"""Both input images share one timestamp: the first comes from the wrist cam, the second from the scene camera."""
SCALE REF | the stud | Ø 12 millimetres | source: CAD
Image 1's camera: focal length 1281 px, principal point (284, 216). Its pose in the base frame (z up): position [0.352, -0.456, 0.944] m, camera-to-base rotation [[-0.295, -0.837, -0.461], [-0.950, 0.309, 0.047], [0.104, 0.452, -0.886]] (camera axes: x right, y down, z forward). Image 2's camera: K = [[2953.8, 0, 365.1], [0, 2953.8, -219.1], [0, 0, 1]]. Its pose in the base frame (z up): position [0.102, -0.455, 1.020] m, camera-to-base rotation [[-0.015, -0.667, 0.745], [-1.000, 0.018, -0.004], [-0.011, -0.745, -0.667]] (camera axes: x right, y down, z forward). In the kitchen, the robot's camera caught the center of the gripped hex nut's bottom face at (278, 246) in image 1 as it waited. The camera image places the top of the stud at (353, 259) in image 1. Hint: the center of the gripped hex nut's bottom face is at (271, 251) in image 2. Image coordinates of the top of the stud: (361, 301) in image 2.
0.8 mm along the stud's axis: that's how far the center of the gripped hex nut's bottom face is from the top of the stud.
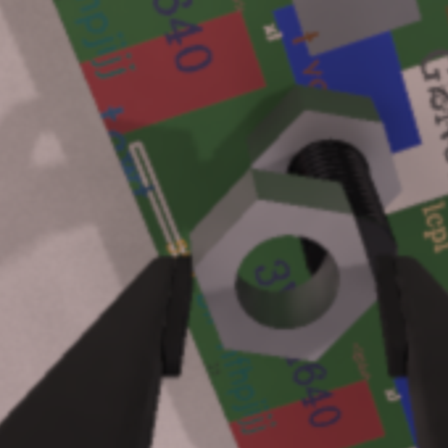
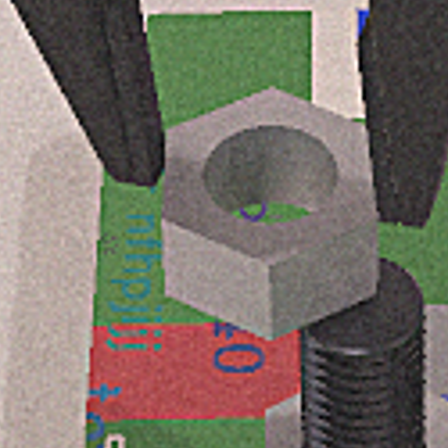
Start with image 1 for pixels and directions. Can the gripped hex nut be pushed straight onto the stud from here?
Not yet. Tilt the gripped hex nut's rear end 4° farther from the camera, pivoting on its leading end. Move the gripped hex nut 0.009 m right and 0.005 m farther from the camera. Then push it straight on.
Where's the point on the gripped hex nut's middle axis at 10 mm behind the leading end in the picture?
(287, 282)
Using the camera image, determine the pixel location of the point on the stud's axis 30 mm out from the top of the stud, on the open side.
(396, 397)
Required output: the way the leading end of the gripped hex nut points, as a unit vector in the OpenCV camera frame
[-0.11, -0.39, 0.91]
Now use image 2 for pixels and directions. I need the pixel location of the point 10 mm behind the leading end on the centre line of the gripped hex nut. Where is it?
(270, 174)
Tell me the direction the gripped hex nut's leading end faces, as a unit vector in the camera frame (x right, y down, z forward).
[-0.01, 0.79, 0.62]
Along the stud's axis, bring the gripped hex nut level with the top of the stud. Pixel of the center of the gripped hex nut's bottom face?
(272, 256)
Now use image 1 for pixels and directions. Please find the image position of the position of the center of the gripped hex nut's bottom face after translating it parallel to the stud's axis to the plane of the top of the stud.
(278, 243)
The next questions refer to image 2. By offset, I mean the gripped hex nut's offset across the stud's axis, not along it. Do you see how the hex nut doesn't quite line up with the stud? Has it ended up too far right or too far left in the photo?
It's ended up too far left.
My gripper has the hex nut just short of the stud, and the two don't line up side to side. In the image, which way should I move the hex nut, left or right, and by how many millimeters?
Right, 8 mm
